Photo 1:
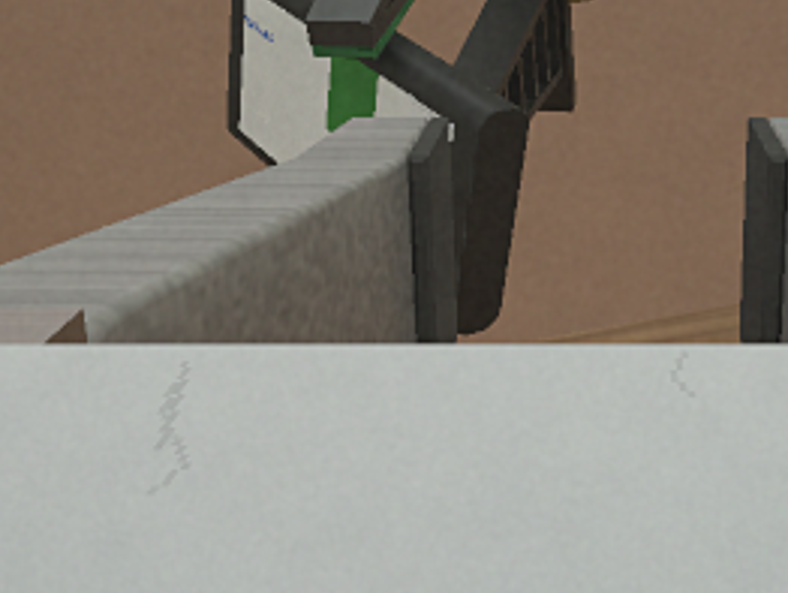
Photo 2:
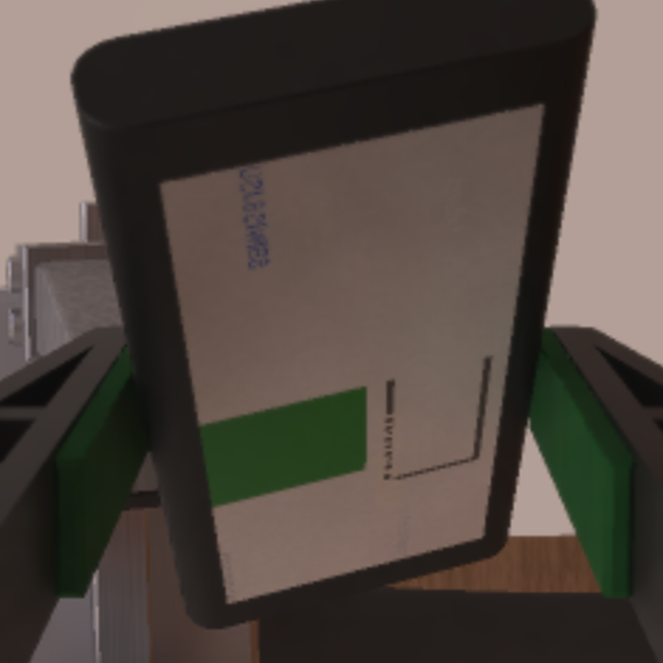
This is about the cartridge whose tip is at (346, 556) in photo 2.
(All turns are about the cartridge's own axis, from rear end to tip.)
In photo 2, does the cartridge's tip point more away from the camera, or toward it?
Away
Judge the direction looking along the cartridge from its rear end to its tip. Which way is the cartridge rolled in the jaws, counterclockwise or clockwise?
Counterclockwise
